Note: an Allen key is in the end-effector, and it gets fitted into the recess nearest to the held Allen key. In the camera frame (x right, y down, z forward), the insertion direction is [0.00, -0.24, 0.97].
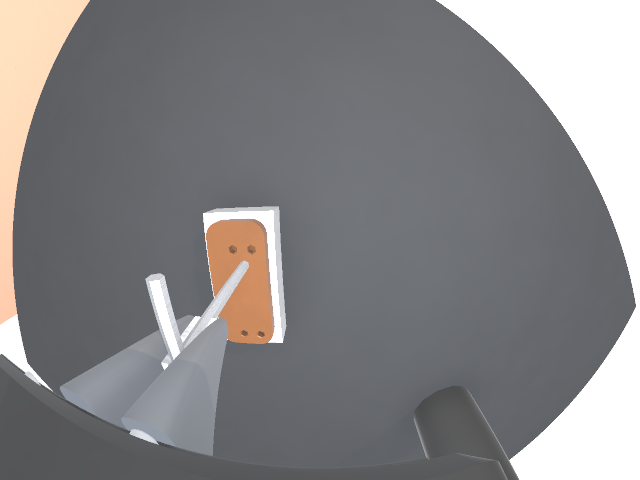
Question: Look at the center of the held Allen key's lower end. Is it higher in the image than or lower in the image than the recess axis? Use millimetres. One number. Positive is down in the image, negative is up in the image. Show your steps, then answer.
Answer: Tip at (245, 264), recess at (251, 249)
Gap along the axis ≈ 19.7 mm
Pushed straight in, it lands at (253, 254)
Its miss has a component of 4.8 px down in the image
Scale that way ≈ 1.49 px/mm
Offset = 4.8 / 1.49 = 3.2 mm
Answer: 3.2
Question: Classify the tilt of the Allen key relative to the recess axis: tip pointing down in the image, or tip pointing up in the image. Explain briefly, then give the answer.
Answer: Tip at (245, 264)
50 mm back along its center line: (214, 309)
If it were straight, that would be at (212, 304)
The difference has a component of 4.7 px down in the image
At about 2.19 px/mm, that's 4.7 / 2.19 = 2.1 mm
Its rear end leans asin(2.1 / 50) = 2° that way, so its tip points up in the image
Answer: Up
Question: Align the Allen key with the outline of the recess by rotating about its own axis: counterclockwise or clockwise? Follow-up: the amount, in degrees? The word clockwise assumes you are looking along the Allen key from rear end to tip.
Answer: Can't tell exactly from this view: somewhere between 16° clockwise and 13° counterclockwise. I'd look again from closer, or from another side.
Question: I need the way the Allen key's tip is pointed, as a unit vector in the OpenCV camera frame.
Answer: [0.00, -0.28, 0.96]
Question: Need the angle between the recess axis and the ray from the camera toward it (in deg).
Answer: 22
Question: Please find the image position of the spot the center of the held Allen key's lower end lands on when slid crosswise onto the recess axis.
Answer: (242, 259)
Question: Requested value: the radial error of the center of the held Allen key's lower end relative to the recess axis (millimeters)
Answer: 3.4
